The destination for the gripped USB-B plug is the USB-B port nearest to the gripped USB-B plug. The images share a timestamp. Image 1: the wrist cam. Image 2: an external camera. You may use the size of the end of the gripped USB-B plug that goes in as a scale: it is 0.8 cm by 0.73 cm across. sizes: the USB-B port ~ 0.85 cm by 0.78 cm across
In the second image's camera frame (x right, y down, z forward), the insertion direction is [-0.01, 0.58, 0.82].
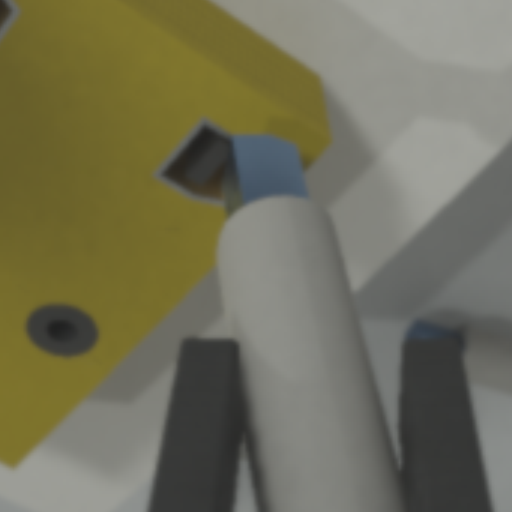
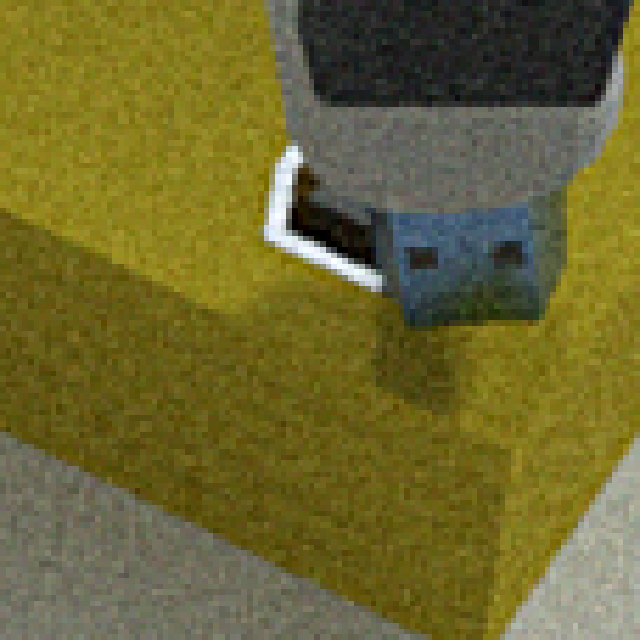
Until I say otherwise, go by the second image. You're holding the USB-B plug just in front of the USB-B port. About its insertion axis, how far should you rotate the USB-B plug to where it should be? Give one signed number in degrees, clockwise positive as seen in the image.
+29°
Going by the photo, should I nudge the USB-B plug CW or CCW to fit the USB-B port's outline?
Nudge it 29° CW.
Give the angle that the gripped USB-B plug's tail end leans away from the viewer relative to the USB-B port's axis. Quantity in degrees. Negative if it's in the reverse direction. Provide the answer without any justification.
-8
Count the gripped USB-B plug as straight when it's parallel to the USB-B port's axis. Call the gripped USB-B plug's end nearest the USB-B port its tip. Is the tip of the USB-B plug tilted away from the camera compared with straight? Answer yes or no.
yes
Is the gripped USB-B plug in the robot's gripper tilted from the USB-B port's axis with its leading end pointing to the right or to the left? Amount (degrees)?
7 degrees right
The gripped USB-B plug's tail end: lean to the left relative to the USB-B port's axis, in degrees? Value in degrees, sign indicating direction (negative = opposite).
+7
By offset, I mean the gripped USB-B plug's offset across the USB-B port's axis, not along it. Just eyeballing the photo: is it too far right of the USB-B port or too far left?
It's too far right.
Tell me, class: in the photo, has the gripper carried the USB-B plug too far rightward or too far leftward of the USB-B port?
It has carried it too far rightward.
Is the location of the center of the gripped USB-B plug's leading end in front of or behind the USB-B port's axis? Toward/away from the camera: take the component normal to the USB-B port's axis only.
In front
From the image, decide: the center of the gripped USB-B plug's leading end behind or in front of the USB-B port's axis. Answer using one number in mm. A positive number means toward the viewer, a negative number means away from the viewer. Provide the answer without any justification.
+4.7
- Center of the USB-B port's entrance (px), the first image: (210, 166)
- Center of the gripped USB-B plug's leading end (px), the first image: (259, 161)
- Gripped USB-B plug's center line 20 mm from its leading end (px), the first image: (287, 300)
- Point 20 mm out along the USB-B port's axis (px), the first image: (209, 280)
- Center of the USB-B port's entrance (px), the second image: (388, 199)
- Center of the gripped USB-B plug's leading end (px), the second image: (472, 253)
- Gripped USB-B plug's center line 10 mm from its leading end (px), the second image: (456, 124)
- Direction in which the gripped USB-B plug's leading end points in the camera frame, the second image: [0.13, 0.48, 0.87]
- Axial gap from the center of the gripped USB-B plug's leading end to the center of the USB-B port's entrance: 2.8 mm
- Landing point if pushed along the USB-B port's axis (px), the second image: (467, 294)
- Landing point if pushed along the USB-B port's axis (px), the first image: (258, 147)
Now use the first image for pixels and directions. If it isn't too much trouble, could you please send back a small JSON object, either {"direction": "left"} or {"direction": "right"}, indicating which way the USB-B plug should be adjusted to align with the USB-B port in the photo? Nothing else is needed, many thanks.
{"direction": "left"}
